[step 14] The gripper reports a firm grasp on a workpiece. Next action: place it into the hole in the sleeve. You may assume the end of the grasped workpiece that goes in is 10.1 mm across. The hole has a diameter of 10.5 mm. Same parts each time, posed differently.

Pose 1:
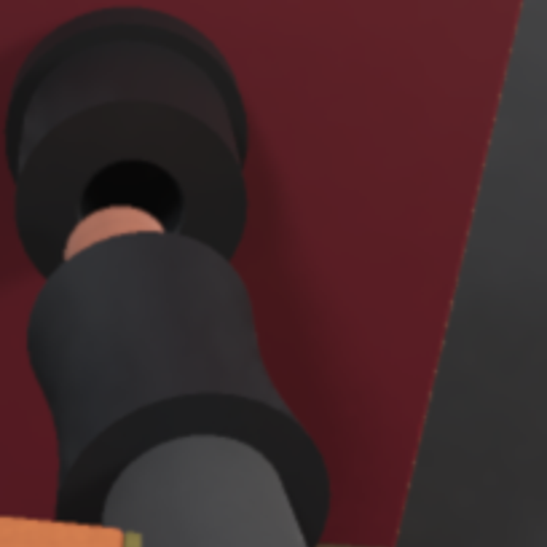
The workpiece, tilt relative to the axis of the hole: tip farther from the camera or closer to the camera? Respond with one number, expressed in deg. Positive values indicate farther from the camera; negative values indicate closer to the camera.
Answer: 0

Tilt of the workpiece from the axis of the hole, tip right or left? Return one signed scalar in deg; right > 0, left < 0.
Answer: -6

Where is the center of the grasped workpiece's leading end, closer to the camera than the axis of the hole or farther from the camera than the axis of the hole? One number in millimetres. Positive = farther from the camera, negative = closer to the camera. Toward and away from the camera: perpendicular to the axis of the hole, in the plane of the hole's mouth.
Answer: +0.3

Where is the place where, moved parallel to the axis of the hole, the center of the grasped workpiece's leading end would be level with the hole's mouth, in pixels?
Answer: (113, 213)

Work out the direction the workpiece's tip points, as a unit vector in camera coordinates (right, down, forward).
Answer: [-0.16, -0.42, 0.89]

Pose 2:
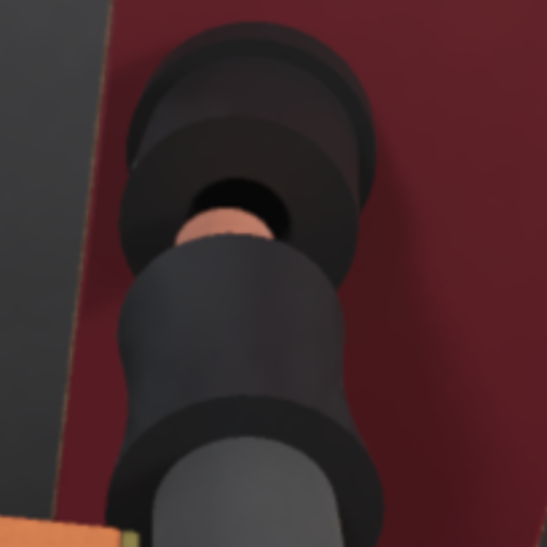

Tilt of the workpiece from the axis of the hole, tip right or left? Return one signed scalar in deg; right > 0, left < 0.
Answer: -7

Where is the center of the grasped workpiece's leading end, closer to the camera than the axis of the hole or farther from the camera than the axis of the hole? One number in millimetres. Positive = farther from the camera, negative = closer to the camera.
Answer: +1.2

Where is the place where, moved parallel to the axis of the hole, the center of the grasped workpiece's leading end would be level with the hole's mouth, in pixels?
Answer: (225, 238)

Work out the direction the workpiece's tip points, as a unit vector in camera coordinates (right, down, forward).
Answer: [0.00, -0.42, 0.91]

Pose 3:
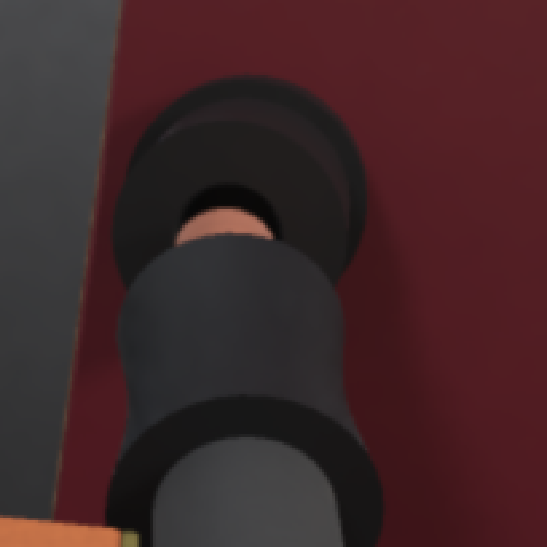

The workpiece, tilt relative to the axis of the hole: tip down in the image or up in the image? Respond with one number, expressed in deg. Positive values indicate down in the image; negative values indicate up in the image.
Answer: -13

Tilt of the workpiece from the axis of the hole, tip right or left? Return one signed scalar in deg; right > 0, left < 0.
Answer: -7

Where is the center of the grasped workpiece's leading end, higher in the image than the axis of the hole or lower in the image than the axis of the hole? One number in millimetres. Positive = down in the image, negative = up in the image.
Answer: 0.0

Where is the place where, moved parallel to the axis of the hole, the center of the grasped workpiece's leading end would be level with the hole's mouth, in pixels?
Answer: (227, 237)

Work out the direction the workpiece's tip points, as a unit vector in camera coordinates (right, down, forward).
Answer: [0.00, -0.42, 0.91]
